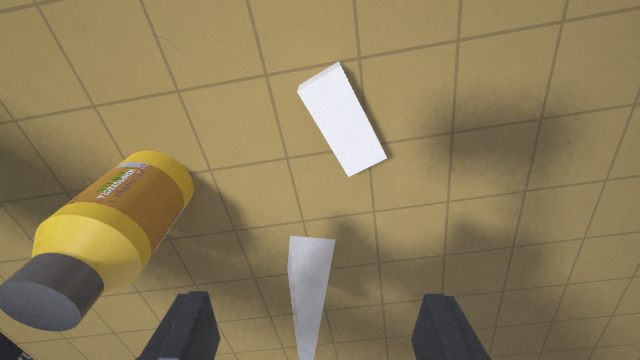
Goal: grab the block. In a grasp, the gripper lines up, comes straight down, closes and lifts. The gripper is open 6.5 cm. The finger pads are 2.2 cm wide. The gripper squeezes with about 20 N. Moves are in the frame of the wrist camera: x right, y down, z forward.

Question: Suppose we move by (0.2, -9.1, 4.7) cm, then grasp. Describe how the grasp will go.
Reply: It's held firmly, and lifts cleanly.

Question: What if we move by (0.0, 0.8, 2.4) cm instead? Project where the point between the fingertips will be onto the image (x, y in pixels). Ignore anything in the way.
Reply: (317, 308)

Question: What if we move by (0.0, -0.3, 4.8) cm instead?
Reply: (316, 263)
